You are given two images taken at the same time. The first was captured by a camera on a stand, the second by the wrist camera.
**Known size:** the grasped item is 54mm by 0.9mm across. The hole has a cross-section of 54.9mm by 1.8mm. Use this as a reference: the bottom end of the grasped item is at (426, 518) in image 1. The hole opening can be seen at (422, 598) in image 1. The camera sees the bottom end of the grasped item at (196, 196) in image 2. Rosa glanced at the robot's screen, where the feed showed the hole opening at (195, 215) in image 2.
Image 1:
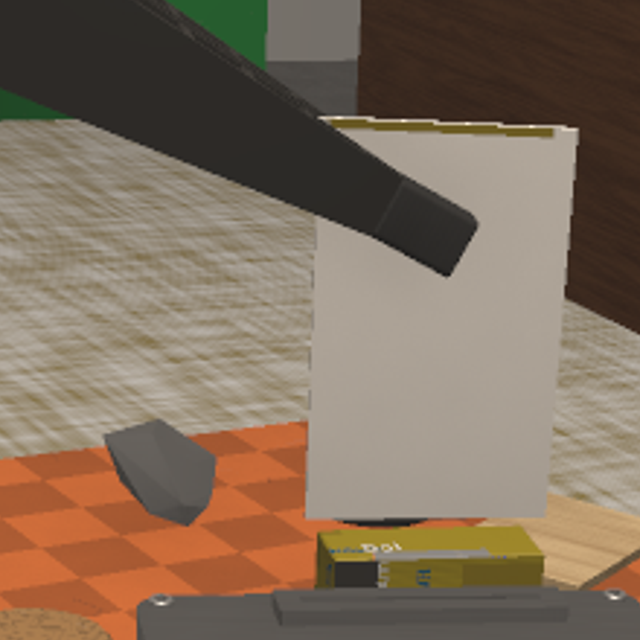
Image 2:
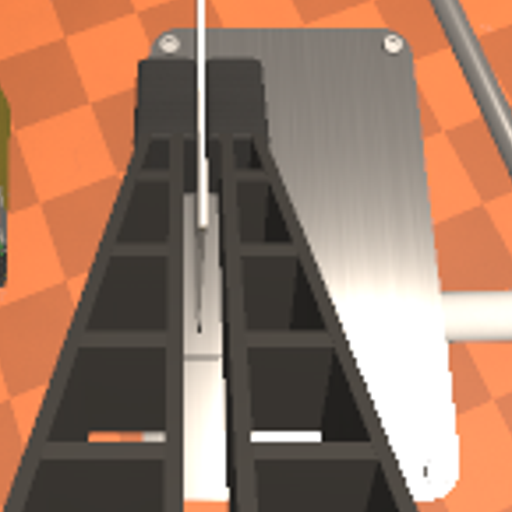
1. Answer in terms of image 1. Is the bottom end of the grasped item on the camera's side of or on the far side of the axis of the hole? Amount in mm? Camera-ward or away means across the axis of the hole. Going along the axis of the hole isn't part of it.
0.0 mm

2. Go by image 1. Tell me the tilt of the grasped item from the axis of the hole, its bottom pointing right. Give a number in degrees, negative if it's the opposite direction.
0

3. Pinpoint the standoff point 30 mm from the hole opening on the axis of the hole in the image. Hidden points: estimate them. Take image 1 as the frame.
(430, 471)

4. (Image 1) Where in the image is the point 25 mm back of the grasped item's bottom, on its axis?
(433, 409)

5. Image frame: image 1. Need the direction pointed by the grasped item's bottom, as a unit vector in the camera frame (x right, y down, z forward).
[-0.10, 0.89, 0.45]

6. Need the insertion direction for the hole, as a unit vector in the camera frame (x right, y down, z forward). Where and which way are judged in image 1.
[-0.11, 0.89, 0.45]

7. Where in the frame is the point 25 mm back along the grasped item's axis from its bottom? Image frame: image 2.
(197, 163)

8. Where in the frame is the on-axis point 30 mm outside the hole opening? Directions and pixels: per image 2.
(197, 181)

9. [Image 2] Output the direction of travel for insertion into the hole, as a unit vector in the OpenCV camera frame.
[0.00, 0.43, 0.90]

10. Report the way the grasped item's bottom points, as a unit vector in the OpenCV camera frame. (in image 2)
[0.00, 0.43, 0.90]

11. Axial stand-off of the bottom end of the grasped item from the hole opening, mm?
19.0 mm

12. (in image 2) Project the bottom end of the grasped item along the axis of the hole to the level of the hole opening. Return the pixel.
(195, 216)

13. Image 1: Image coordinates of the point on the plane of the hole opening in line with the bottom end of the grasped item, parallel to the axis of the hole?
(421, 598)
